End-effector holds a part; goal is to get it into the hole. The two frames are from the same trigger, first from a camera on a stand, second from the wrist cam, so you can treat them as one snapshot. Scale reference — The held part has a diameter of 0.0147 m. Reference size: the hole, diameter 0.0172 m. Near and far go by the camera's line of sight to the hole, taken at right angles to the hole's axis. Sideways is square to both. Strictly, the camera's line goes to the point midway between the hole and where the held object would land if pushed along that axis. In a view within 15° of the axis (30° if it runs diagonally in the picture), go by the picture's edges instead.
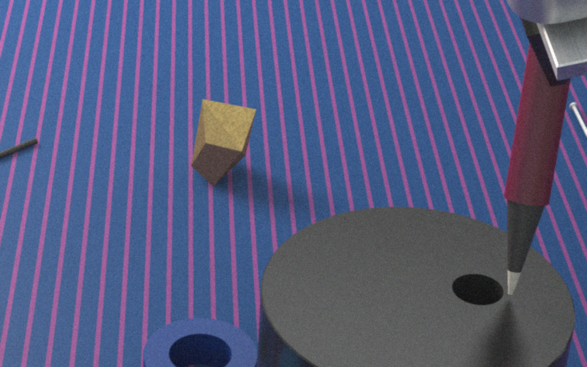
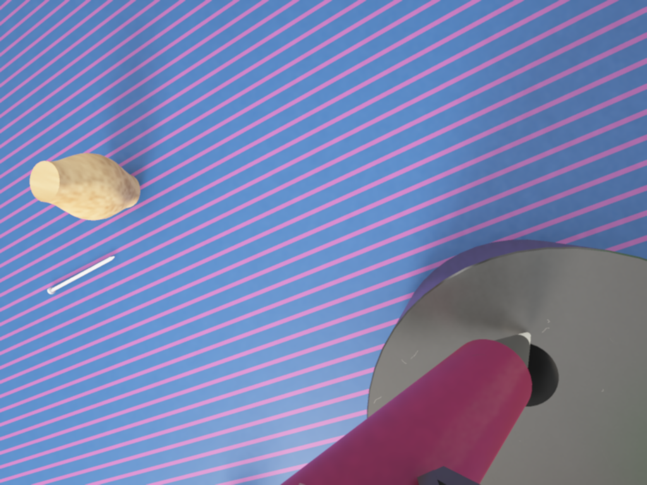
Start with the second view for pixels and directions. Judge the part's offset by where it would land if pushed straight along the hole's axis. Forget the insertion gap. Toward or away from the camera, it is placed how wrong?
Too much toward the camera

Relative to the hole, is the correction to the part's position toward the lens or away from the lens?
Away from the lens

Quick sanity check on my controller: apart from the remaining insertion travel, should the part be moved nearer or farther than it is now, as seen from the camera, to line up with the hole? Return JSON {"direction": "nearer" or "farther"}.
{"direction": "farther"}

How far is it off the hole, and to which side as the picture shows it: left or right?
6 mm to the right

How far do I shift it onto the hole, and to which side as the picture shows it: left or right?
6 mm to the left

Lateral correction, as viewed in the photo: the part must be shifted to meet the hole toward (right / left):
Left

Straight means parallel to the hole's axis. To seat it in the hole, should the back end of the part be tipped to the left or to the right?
right

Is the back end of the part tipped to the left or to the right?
left
